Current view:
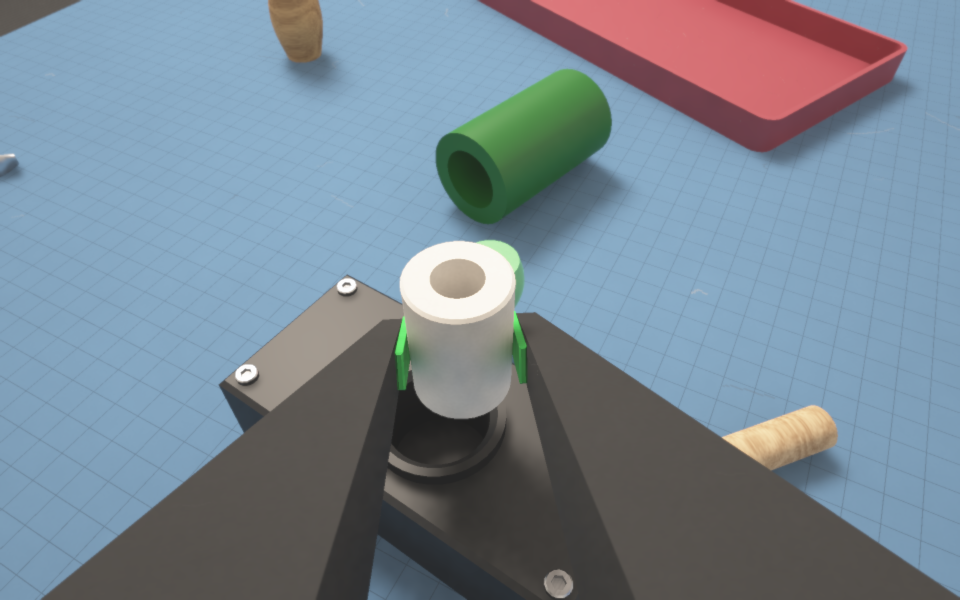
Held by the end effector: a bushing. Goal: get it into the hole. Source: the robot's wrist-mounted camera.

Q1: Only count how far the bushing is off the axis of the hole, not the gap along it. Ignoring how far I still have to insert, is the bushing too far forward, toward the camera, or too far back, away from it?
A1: It's too far forward.
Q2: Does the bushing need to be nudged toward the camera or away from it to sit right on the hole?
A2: Away from it
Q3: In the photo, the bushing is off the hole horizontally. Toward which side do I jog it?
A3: The left side
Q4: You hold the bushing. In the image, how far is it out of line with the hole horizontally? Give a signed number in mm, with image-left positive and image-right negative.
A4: -6.3 mm
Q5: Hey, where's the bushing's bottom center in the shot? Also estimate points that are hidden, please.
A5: x=462, y=377
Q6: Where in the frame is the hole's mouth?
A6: x=437, y=412
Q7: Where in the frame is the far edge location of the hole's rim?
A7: x=434, y=370
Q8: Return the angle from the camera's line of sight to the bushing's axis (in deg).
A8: 36.0 degrees
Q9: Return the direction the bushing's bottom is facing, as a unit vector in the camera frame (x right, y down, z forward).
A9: [0.01, 0.68, 0.73]
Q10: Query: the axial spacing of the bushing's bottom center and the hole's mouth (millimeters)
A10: 15.8 mm
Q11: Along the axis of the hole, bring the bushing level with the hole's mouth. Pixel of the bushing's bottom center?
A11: x=464, y=416
